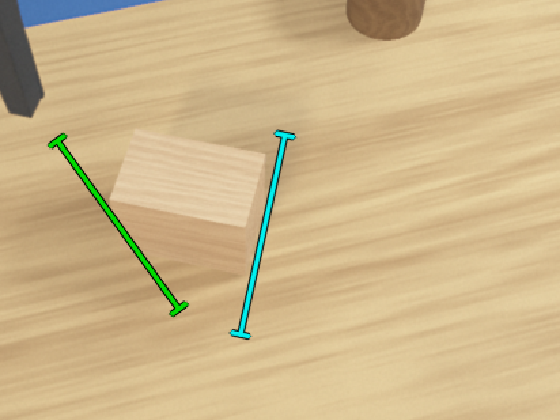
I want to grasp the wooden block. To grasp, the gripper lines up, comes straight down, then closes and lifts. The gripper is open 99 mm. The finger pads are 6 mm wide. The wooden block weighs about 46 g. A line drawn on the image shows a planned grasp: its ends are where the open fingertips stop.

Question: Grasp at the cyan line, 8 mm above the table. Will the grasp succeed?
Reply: No.
